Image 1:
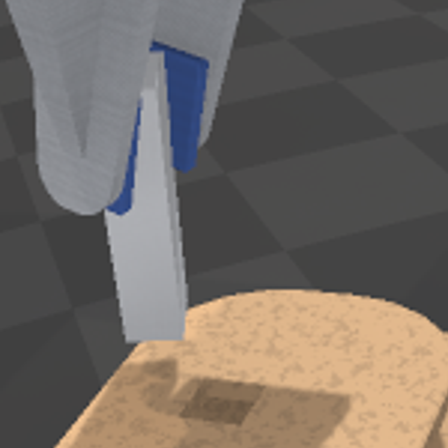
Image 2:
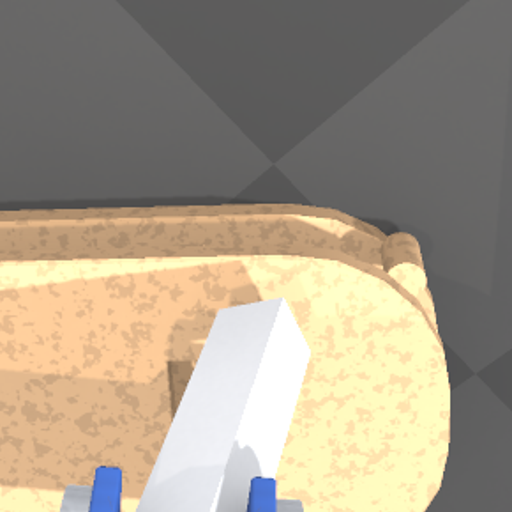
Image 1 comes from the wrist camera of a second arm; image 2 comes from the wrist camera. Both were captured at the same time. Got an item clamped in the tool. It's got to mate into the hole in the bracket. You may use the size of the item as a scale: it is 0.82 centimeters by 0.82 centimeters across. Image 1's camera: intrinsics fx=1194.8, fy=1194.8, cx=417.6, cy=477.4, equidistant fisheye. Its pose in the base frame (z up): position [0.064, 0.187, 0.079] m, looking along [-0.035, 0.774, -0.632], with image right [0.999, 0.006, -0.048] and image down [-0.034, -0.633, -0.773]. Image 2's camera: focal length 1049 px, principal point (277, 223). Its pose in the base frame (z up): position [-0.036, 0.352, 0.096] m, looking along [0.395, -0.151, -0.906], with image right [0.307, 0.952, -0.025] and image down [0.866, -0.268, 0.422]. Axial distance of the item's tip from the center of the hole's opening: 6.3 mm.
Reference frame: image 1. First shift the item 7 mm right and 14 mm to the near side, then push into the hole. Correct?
No. Swing the item's rear end 3° left and 15° to the far side, pivoting on its tip. Twist it 20° clockwise, as seen from its rear end. Then make that move, and push it straight in.
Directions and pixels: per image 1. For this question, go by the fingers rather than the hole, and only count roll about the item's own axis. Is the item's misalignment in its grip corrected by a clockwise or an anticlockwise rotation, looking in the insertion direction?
Clockwise
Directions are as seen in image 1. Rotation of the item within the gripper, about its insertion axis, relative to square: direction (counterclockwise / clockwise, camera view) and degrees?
counterclockwise, 29°
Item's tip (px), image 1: (157, 321)
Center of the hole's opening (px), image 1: (221, 400)
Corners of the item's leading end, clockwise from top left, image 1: (131, 301), (187, 300), (183, 341), (126, 342)
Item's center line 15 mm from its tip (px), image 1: (146, 243)
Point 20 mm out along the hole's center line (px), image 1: (199, 272)
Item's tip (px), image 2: (265, 329)
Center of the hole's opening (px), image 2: (207, 393)
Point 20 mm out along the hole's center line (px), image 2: (191, 498)
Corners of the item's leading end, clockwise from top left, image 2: (219, 308), (284, 295), (311, 350), (248, 361)
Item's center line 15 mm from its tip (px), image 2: (232, 423)
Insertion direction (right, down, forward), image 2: [0.02, -0.42, 0.91]
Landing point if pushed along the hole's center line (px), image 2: (267, 302)
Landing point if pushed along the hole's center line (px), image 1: (164, 358)
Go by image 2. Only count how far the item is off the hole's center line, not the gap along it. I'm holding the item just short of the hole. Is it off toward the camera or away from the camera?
It's off toward the camera.
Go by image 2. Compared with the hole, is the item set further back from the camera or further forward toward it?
Further forward
